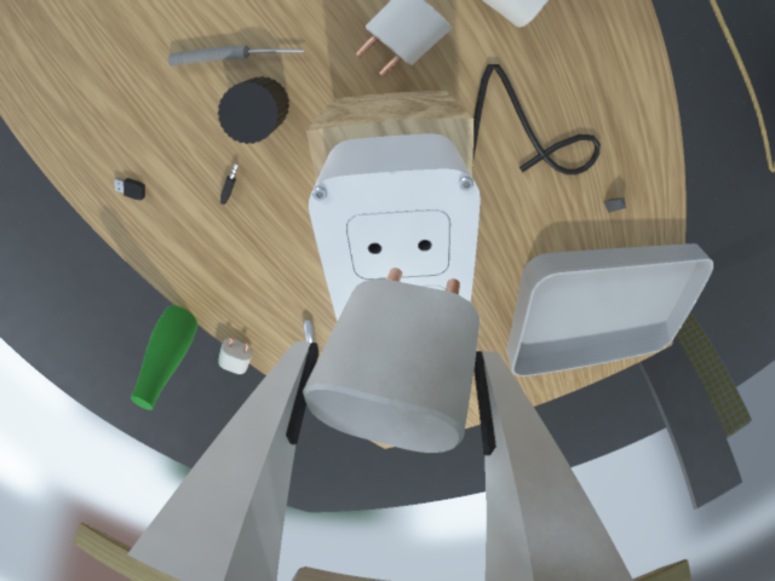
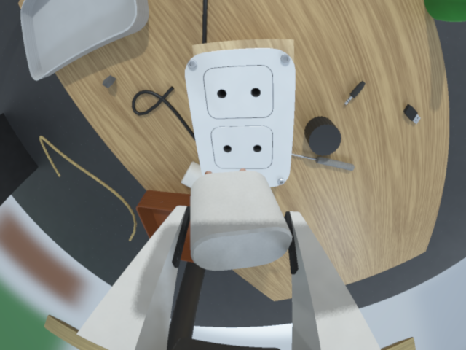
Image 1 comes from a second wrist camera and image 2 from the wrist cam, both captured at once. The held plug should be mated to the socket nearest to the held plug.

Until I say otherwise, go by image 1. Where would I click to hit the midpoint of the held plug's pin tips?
[425, 277]

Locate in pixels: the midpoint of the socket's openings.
[399, 246]

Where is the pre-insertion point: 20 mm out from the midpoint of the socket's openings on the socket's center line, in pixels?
[401, 281]

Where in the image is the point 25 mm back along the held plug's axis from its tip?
[407, 335]

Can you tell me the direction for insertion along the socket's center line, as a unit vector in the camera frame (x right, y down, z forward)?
[0.01, -0.66, 0.75]

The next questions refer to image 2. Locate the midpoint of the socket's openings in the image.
[242, 148]

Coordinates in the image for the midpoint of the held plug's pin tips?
[225, 172]

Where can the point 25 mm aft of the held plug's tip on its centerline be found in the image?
[232, 203]

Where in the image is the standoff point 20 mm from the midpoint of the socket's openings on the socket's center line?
[239, 166]

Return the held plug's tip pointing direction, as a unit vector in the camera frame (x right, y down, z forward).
[-0.15, -0.56, 0.82]

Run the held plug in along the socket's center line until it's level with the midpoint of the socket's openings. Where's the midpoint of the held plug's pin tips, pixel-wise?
[230, 152]

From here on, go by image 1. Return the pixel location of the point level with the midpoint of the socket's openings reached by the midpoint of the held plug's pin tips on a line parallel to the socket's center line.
[420, 239]

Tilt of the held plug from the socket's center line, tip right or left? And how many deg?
15° right

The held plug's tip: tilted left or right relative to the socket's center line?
Right

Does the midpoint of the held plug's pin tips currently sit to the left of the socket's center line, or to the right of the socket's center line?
Right

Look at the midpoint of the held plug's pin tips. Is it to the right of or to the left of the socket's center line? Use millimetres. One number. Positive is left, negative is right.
-7.9

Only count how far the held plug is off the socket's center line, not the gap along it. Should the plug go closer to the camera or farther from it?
Farther

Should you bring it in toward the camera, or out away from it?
Out away from it

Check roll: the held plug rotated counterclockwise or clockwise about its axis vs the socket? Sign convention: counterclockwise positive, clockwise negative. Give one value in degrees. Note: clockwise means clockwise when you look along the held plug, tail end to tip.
-6

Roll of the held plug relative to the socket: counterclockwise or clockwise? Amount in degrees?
6° clockwise
